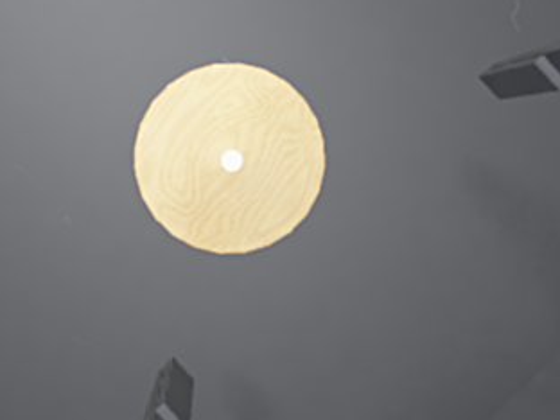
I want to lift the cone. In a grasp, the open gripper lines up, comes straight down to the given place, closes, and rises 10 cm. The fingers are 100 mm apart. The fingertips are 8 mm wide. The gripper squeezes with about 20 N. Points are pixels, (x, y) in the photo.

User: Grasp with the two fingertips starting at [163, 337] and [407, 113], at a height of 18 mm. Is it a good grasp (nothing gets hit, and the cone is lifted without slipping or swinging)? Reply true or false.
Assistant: false
